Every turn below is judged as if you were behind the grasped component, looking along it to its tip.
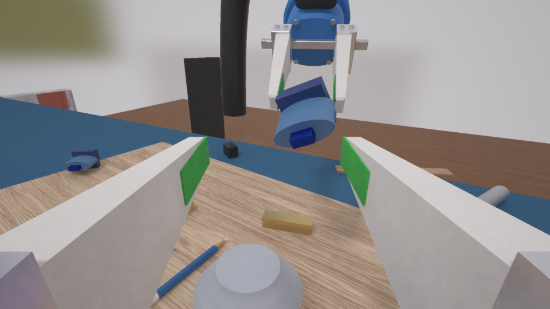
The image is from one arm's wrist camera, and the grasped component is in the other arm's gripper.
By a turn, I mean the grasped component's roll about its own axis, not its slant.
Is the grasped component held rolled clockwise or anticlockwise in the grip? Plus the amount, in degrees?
Clockwise, 24 degrees

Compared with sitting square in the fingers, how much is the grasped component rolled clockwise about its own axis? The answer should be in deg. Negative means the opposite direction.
24
